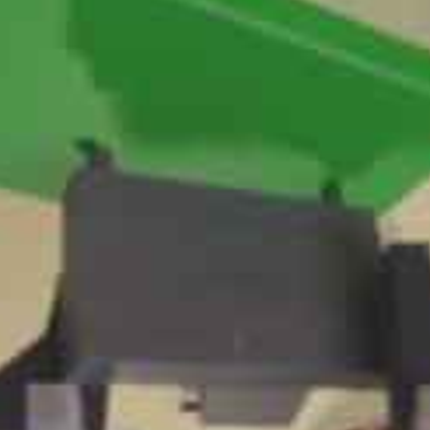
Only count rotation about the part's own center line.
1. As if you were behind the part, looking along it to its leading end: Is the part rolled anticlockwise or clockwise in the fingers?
Clockwise
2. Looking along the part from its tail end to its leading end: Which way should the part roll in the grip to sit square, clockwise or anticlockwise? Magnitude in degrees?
Anticlockwise, 25°
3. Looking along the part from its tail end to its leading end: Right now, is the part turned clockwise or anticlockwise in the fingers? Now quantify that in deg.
Clockwise, 25°
